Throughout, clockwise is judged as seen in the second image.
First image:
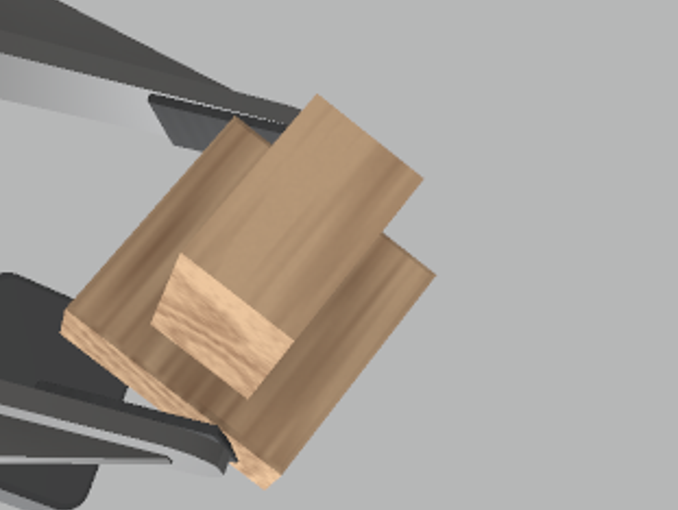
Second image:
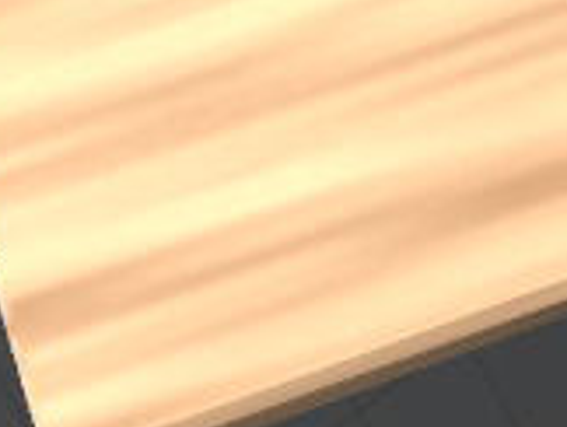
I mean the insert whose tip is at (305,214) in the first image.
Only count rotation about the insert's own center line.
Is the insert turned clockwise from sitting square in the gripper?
No
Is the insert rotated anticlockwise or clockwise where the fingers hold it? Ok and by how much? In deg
19 degrees anticlockwise
